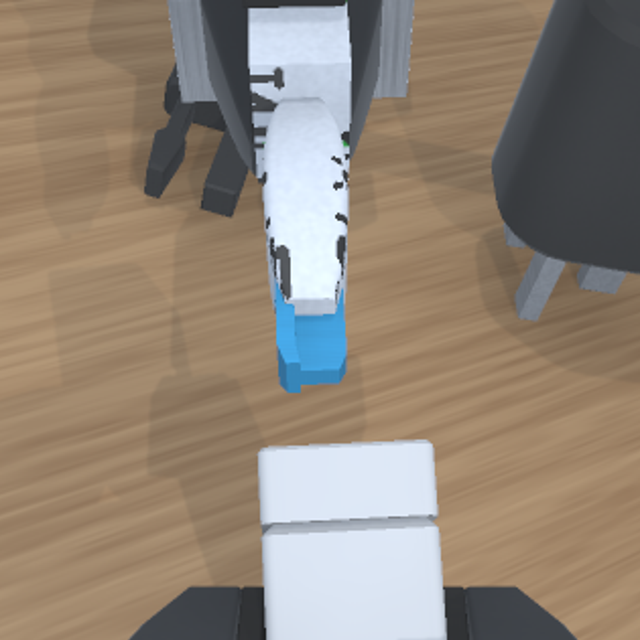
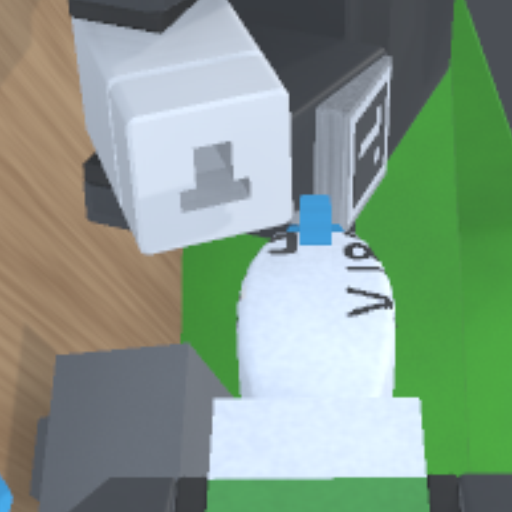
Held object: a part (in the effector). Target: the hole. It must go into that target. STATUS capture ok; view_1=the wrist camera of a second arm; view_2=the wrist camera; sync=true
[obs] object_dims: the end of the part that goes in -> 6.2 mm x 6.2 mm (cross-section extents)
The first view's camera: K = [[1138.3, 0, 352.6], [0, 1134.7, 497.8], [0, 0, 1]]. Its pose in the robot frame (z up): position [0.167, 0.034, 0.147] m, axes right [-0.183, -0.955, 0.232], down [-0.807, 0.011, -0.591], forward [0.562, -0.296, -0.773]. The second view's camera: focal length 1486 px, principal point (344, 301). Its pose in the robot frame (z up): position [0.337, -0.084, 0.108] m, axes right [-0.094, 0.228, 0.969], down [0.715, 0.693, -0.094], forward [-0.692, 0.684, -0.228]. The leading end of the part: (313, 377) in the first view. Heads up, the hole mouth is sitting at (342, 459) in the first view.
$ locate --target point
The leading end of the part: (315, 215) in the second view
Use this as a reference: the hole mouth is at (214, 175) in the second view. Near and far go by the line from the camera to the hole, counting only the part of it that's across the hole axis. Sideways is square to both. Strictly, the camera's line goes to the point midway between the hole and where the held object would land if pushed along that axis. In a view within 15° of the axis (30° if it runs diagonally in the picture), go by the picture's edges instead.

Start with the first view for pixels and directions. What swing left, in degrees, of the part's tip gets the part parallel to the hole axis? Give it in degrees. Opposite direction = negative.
0
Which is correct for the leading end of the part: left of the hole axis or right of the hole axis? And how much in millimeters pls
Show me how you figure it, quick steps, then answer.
Tip at (313, 377), hole at (342, 459)
Gap along the axis ≈ 6.0 mm
Pushed straight in, it lands at (316, 443)
Its miss has a component of 24.7 px left
Scale that way ≈ 10.86 px/mm
Offset = 24.7 / 10.86 = 2.3 mm
=> 2.3 mm left
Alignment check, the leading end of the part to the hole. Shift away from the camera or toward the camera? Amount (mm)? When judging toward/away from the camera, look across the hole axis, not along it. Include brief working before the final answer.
The first view: tip at (313, 377), hole at (342, 459)
The second view: tip at (315, 215), hole at (214, 175)
Let g be the gap along the axis, d the offset away from the first view's camera, and s the offset to the right in the first view
s ≈ -2.3 mm
In the first view it looks 7.5 mm out along the axis: 0.98 g - 0.19 d = 7.5
In the second view it looks 6.7 mm across the axis (right is positive): -0.92 d + 0.38 s = 6.7
Solving: g = 6.1 mm, d = -8.2 mm
=> 8.2 mm away
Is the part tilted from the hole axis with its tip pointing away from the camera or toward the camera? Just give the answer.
toward
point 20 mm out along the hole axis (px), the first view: (330, 260)
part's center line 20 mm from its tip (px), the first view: (305, 208)
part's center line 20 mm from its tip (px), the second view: (316, 352)
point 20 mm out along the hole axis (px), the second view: (282, 300)
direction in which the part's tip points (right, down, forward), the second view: [-0.02, -0.62, 0.78]
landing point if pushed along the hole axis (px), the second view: (294, 180)
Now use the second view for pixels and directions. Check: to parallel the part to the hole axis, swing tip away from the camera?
no
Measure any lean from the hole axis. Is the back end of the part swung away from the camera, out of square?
No
